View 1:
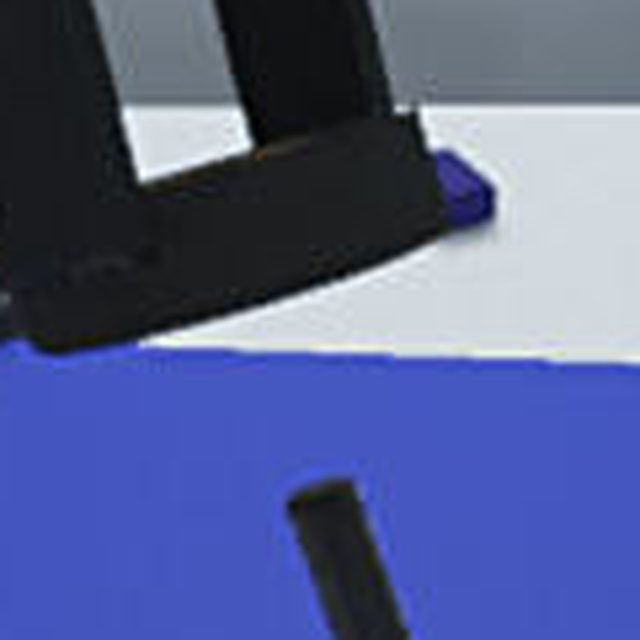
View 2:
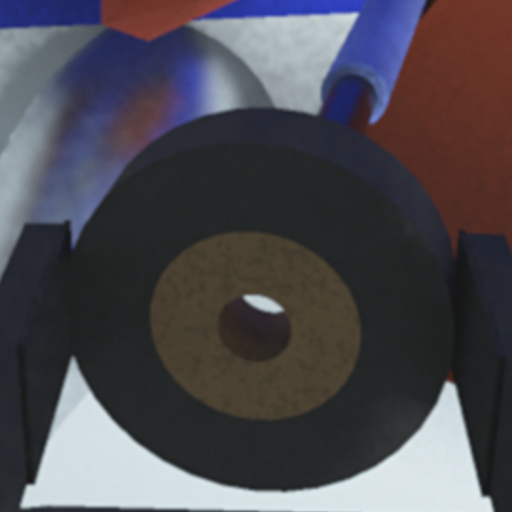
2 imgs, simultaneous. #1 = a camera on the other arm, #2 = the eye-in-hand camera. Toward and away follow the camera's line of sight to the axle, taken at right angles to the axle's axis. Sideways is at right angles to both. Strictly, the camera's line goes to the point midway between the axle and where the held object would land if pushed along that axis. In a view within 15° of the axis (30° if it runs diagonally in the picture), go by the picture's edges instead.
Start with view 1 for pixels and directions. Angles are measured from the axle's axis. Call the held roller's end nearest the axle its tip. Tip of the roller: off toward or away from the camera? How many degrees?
Toward, 2°
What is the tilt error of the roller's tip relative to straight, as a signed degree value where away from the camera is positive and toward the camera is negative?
-2°
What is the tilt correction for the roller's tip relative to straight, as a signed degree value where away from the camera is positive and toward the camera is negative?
+2°
